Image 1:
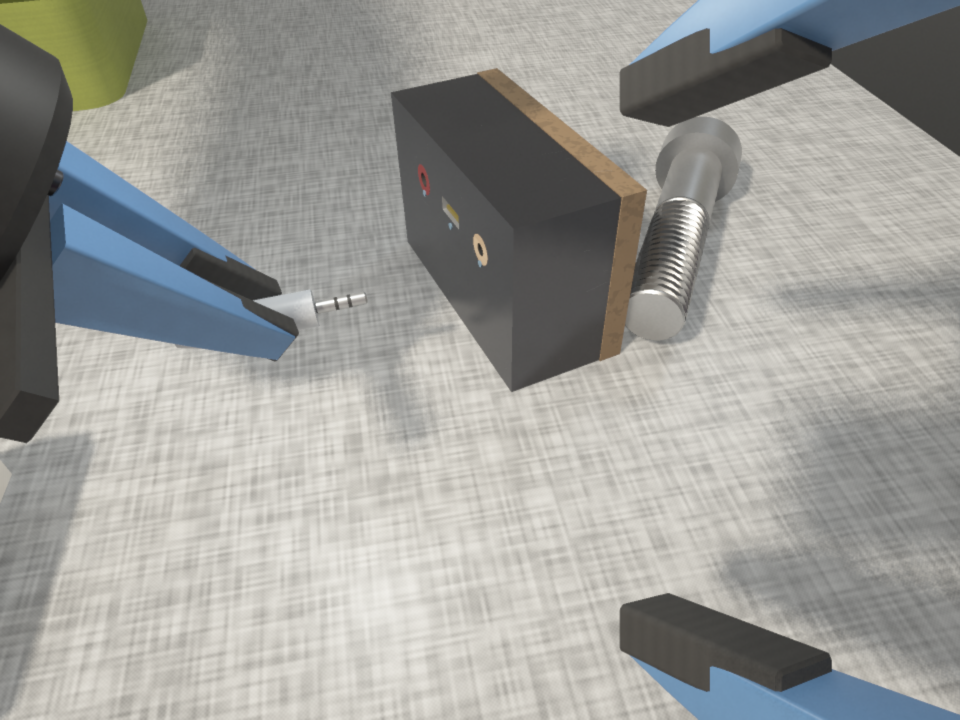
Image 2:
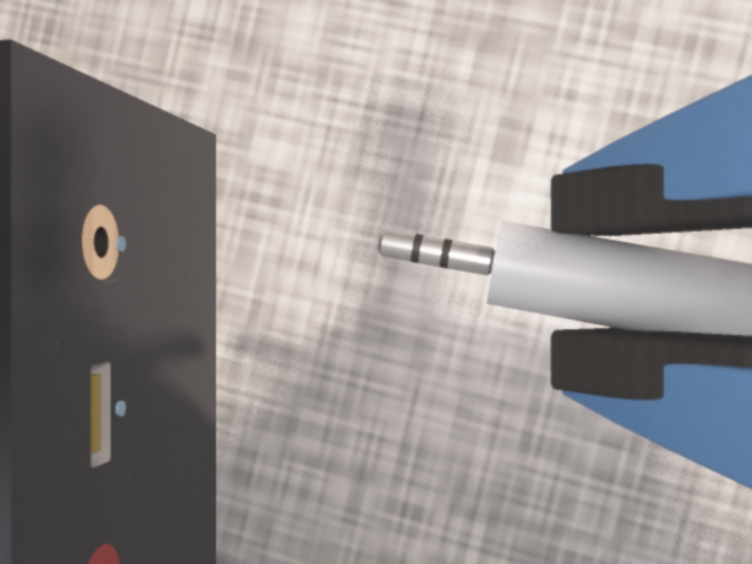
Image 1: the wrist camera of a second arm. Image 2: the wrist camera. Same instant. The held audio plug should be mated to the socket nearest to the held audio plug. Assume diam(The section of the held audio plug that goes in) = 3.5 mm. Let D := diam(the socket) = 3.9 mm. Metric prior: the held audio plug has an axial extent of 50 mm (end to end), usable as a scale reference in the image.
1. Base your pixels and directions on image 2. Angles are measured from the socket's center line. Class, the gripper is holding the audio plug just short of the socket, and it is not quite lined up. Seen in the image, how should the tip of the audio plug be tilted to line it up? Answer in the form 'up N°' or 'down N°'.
down 11°
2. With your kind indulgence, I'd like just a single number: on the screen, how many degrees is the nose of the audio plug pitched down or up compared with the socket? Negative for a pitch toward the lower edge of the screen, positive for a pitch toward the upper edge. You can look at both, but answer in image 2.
+11°
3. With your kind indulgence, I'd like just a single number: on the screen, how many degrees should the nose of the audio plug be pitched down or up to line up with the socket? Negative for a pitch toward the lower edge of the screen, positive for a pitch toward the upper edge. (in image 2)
-11°
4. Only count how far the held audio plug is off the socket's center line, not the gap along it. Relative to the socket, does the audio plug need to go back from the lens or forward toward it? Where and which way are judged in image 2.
Forward toward the lens, 4.6 mm.
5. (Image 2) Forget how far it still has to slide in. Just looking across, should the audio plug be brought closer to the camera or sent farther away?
closer
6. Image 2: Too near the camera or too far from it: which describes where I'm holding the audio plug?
Too far from it.
